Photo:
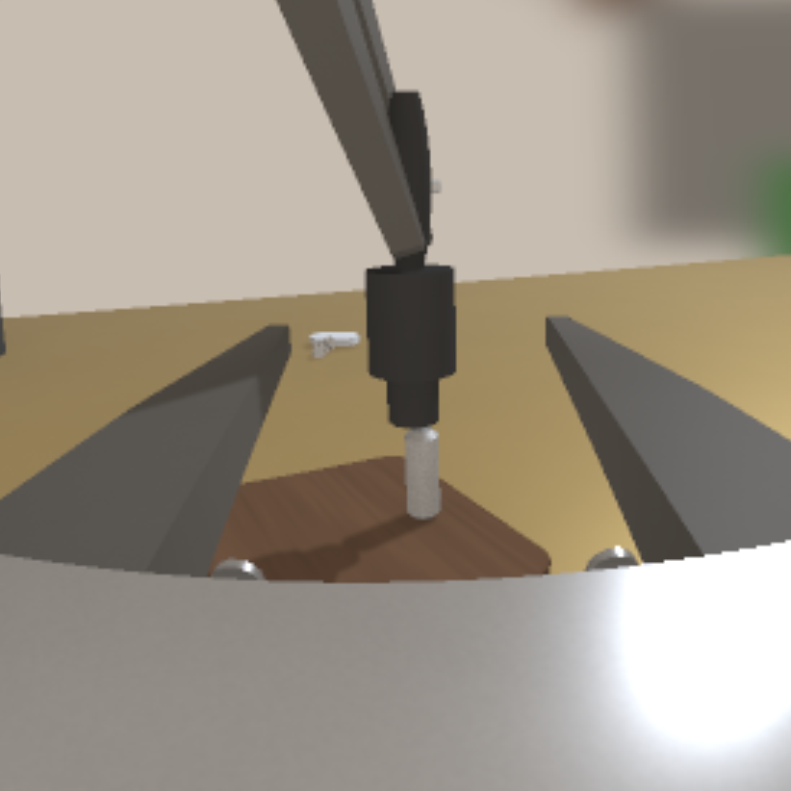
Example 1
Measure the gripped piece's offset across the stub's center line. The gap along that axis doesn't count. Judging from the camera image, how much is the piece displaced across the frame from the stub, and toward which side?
2.0 mm toward the left

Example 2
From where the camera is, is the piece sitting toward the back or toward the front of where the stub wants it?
front

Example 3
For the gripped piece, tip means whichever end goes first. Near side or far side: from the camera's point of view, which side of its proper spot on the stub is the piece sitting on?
Near side

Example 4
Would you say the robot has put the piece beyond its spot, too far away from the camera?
No
